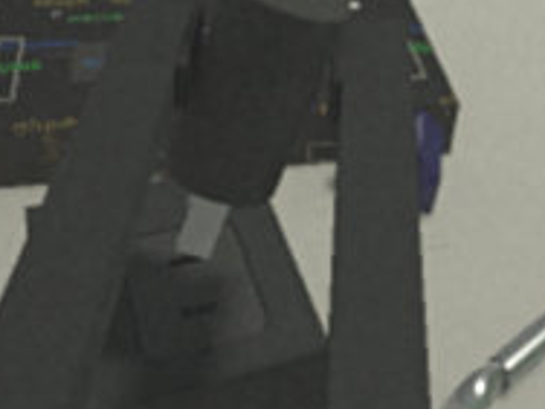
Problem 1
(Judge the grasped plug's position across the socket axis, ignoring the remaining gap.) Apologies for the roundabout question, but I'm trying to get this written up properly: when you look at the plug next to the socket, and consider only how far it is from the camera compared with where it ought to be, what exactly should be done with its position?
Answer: Move it farther from the camera
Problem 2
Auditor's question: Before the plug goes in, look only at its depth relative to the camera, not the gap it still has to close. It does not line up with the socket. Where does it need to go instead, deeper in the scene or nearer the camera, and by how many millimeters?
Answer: Deeper in the scene, 3 mm
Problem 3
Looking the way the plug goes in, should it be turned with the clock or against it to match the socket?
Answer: Against it
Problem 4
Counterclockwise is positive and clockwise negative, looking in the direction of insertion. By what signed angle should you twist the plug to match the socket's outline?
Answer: +23.2°
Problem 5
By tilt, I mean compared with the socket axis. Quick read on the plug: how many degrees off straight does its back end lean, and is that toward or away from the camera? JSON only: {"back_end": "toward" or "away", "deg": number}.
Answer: {"back_end": "away", "deg": 6.8}
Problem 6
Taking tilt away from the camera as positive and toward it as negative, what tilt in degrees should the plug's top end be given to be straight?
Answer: -6.8°
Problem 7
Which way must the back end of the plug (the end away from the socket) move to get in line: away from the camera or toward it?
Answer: Toward it
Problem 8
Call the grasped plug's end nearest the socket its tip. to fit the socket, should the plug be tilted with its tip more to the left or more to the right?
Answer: right
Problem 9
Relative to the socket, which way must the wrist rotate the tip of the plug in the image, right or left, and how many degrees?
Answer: Right, 16.0 degrees
